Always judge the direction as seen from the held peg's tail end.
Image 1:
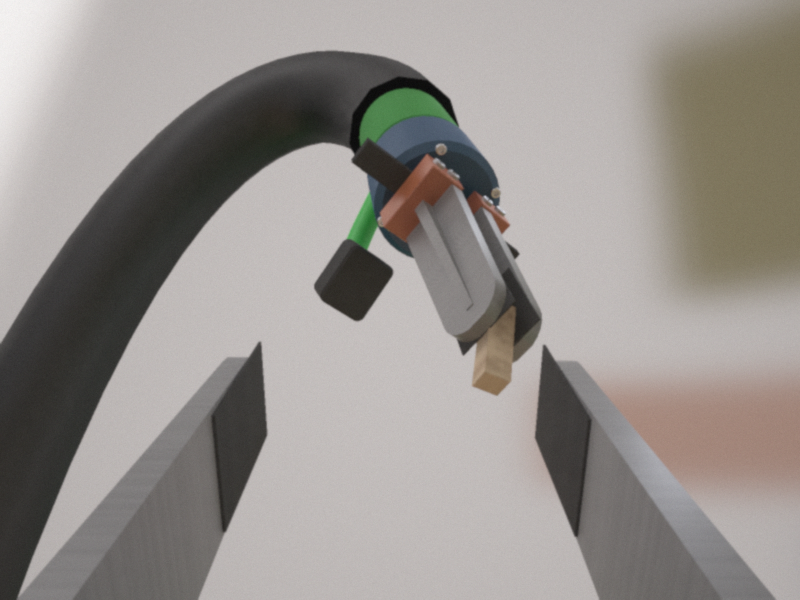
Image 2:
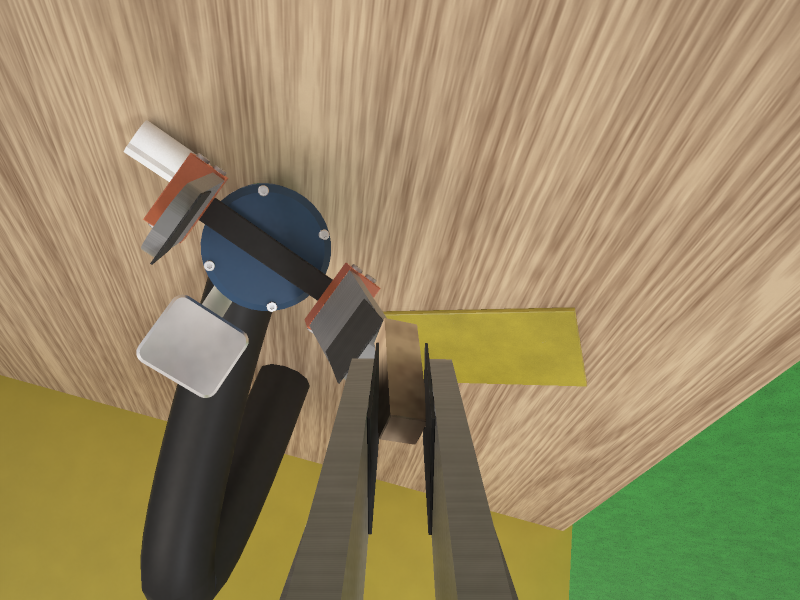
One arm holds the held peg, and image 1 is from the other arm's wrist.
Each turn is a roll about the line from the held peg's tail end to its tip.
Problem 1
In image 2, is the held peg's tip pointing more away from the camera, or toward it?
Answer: Away

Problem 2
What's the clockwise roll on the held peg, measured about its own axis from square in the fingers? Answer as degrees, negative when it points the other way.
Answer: 18
